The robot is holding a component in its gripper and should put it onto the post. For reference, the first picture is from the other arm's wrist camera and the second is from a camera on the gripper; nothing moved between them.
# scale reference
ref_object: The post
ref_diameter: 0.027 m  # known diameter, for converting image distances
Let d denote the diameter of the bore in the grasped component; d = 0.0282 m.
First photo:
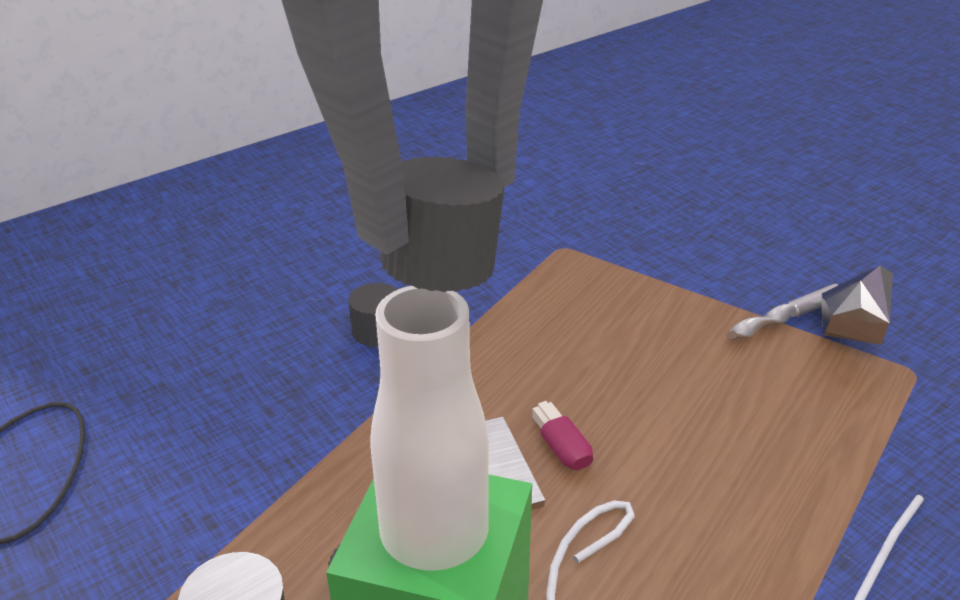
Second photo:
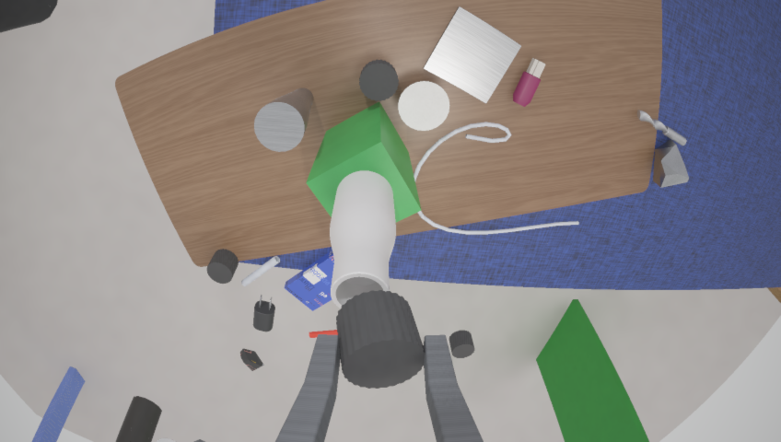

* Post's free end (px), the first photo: (422, 310)
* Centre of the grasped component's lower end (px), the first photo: (437, 263)
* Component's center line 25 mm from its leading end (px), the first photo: (445, 181)
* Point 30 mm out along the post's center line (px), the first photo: (417, 221)
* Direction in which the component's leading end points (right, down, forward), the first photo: [-0.11, 0.86, 0.51]
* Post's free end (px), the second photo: (360, 295)
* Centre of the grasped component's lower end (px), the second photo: (373, 317)
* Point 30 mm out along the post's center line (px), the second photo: (358, 347)
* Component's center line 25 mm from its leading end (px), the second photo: (384, 364)
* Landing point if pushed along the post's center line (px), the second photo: (373, 295)
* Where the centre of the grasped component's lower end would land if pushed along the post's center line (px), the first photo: (439, 301)
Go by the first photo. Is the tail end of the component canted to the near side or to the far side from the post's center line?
Far side
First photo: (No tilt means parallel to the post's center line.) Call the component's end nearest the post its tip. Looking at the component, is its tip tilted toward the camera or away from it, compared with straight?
toward
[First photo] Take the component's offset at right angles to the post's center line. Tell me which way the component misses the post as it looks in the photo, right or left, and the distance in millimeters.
Right, 5 millimeters
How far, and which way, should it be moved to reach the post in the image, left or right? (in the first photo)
5 mm left
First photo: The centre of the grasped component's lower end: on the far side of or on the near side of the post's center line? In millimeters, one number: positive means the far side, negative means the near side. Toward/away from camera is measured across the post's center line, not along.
4
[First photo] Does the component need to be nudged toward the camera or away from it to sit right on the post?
Toward it
